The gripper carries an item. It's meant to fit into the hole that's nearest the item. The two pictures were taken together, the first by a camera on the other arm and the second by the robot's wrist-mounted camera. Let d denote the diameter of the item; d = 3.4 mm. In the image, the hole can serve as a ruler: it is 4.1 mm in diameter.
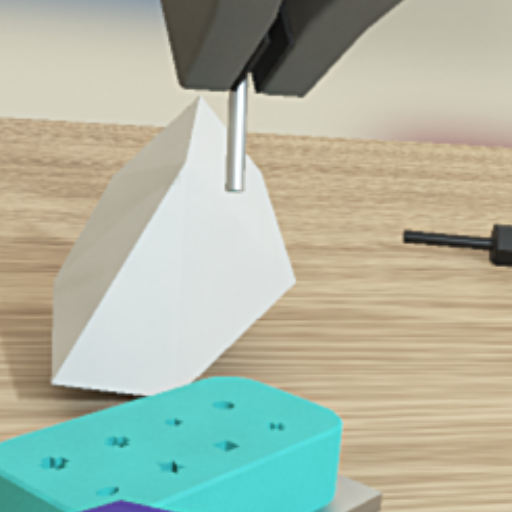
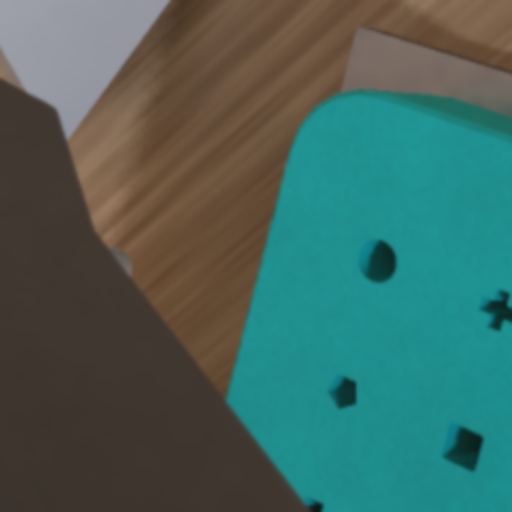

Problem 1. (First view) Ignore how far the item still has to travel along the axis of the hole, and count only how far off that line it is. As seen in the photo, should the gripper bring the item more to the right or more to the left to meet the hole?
It should bring it more to the right.
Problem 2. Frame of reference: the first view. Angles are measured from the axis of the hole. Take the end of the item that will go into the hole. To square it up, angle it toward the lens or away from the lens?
Away from the lens
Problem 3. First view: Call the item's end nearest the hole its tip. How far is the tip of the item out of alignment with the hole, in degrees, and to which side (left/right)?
2 degrees, right
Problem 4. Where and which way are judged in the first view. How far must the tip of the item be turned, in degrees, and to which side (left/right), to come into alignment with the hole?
2 degrees, left
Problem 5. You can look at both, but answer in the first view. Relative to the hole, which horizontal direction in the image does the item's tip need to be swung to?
Left
